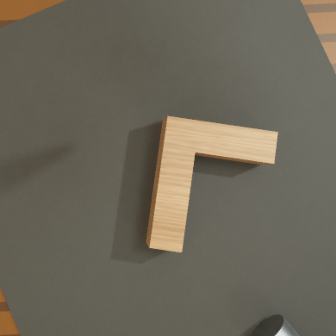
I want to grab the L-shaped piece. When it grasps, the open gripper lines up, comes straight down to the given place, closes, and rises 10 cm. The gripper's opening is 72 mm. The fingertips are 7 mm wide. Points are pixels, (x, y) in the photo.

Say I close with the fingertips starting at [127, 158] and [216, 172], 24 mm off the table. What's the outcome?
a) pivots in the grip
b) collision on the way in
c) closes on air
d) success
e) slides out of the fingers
d
